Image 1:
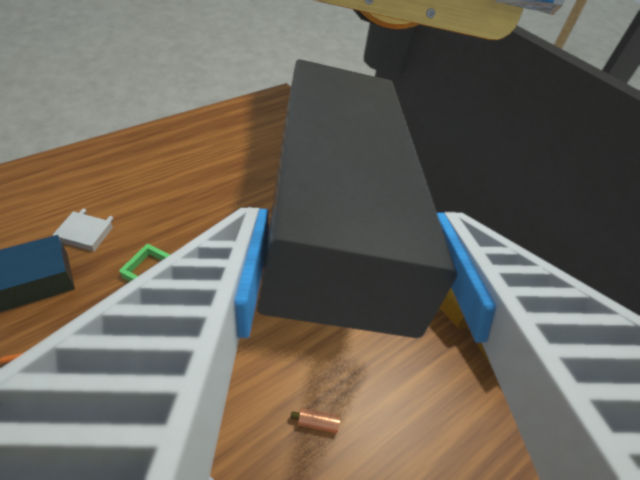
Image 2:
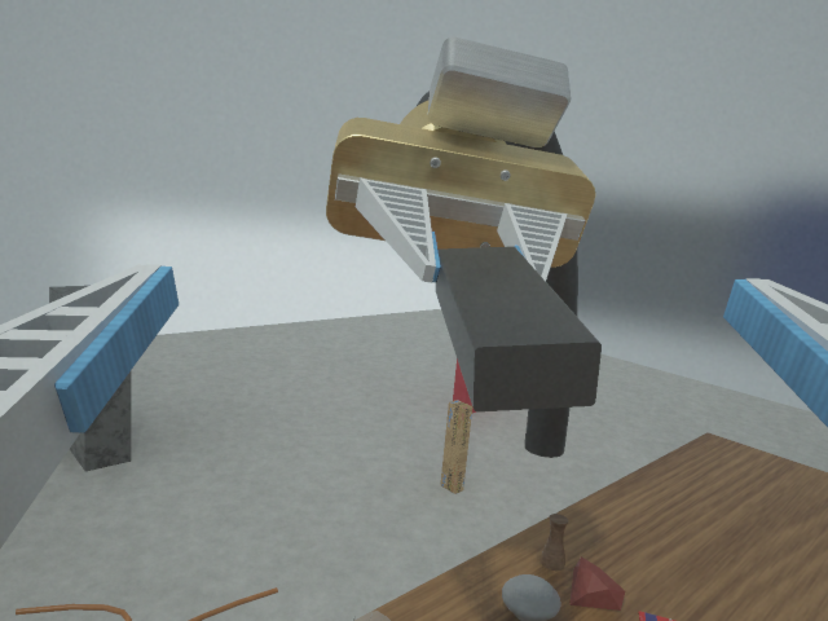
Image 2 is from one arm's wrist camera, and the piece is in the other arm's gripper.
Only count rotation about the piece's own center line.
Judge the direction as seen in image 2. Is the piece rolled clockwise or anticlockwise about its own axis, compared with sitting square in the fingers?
anticlockwise
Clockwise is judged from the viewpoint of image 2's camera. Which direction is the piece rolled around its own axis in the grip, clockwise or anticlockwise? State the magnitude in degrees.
anticlockwise, 11 degrees
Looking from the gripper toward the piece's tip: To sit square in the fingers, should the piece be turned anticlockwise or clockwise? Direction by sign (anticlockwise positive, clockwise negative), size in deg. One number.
11
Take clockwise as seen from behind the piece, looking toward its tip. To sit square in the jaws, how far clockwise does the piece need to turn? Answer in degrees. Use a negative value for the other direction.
-11
